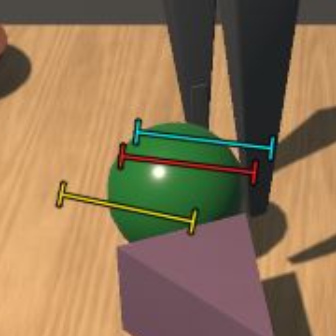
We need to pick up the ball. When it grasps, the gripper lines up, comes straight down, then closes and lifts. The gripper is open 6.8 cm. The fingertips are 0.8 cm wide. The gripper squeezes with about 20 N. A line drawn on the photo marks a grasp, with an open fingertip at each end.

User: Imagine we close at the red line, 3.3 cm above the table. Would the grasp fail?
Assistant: Yes.
